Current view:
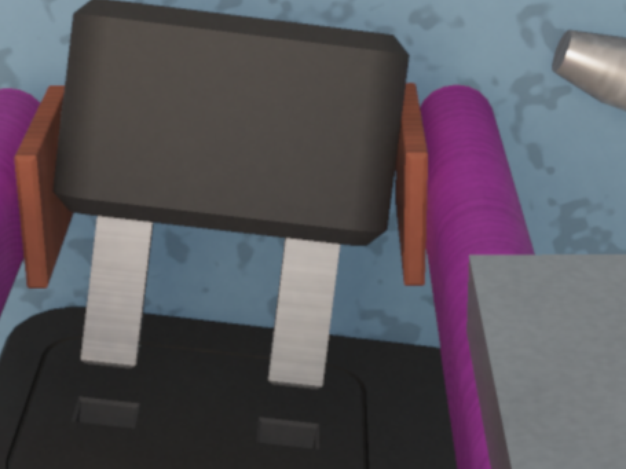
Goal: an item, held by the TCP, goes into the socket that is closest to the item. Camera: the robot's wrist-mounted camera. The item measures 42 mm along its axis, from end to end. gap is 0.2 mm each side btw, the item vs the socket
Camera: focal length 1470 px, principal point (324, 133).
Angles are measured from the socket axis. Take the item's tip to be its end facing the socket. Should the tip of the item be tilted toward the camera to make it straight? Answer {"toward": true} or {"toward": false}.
{"toward": false}

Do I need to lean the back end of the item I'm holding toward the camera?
Yes.

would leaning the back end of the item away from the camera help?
no
